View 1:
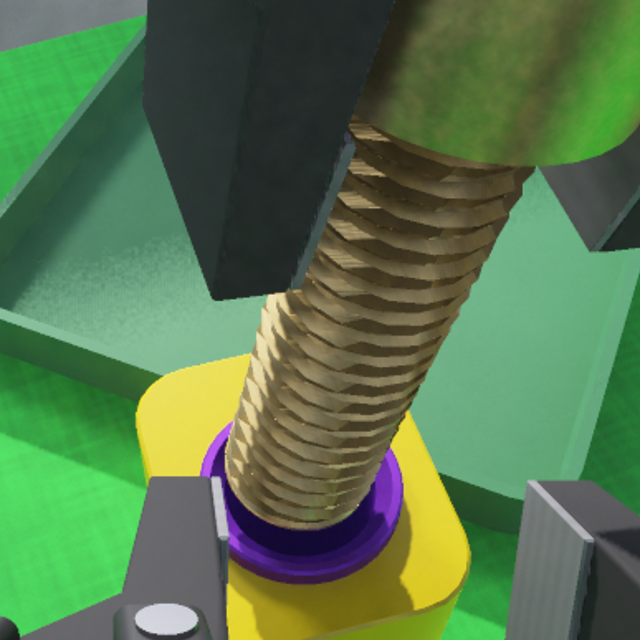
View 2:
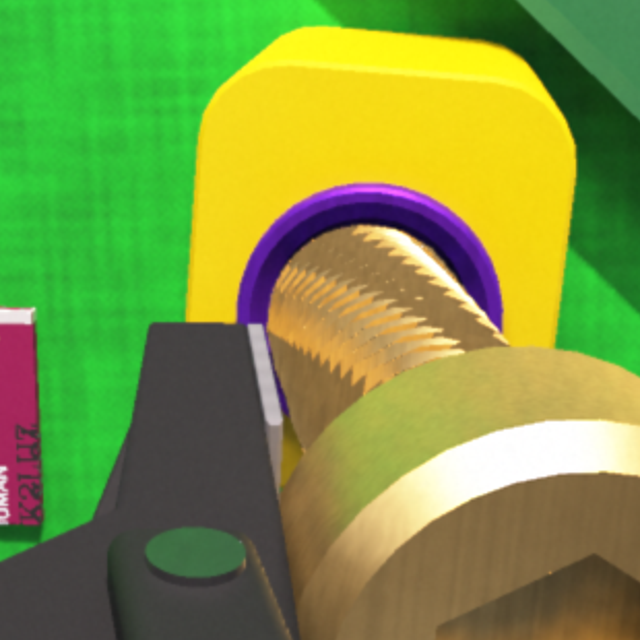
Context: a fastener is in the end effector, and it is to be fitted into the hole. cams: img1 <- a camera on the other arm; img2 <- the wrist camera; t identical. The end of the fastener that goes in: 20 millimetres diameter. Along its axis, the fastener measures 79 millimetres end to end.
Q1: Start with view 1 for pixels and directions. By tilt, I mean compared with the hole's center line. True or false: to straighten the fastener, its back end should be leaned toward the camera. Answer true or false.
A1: true

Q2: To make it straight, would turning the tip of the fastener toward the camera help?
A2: No

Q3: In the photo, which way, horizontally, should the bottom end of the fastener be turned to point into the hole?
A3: Right

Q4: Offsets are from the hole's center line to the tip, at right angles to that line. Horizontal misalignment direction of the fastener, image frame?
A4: left

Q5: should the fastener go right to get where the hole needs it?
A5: yes

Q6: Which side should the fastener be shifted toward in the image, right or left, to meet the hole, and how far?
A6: Right, 0.9 mm
